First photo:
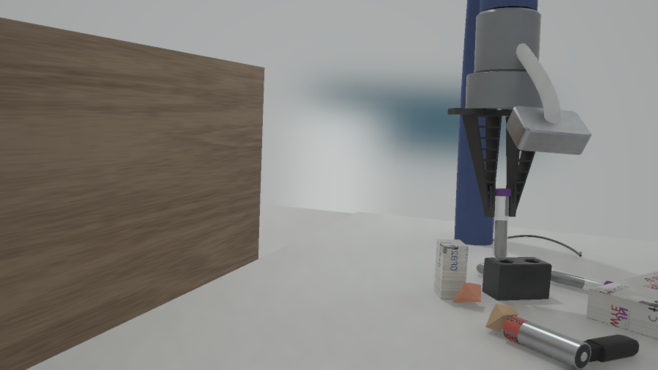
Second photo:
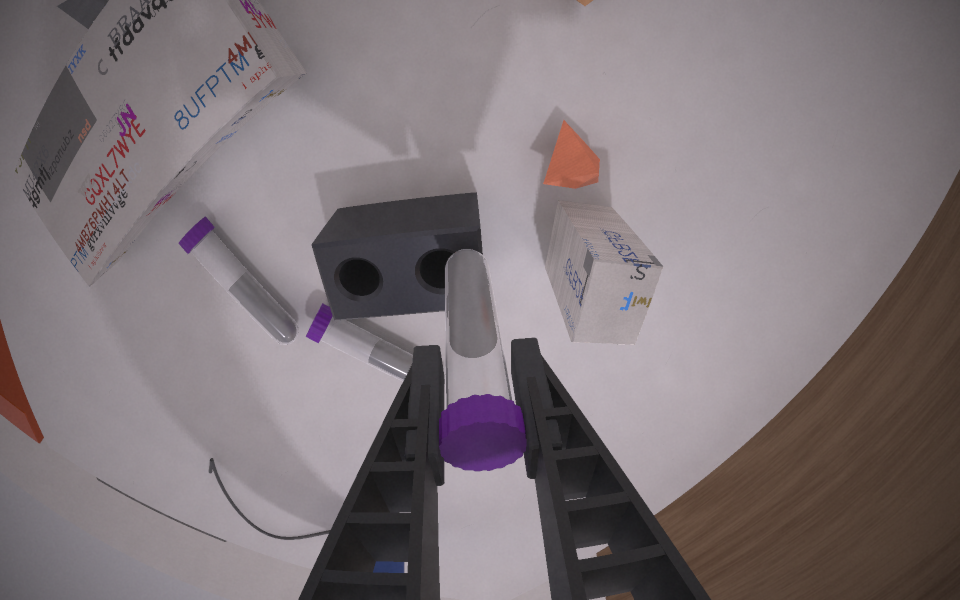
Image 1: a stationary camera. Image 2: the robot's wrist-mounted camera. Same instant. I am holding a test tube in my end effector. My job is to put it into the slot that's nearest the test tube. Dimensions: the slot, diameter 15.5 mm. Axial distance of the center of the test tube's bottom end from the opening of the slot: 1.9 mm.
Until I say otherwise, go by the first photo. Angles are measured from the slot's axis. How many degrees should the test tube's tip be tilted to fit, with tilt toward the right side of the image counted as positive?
-3°
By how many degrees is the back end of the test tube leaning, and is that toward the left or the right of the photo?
3°, toward the left.
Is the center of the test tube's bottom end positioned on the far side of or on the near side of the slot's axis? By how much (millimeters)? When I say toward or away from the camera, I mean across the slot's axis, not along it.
Near side, 8.8 mm
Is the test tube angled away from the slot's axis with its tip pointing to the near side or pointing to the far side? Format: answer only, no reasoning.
Near side
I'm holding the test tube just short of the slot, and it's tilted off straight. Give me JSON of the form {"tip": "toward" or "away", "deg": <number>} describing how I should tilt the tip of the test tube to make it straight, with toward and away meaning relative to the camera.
{"tip": "away", "deg": 2}
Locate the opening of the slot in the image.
(505, 261)
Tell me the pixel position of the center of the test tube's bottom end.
(500, 260)
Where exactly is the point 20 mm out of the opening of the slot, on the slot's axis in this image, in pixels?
(507, 242)
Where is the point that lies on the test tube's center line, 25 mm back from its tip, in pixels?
(500, 236)
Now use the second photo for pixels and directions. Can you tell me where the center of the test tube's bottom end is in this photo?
(466, 260)
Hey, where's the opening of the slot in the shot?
(440, 272)
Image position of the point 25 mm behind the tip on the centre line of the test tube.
(470, 302)
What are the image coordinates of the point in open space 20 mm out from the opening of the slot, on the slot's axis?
(438, 302)
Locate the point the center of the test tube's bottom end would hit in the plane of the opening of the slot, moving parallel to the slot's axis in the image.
(466, 257)
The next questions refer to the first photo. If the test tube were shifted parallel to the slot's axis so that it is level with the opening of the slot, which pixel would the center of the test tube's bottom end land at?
(499, 262)
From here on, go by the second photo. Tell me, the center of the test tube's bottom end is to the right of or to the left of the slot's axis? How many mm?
Right, 8.7 mm
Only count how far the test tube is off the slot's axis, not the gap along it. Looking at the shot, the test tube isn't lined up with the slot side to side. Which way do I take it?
Left
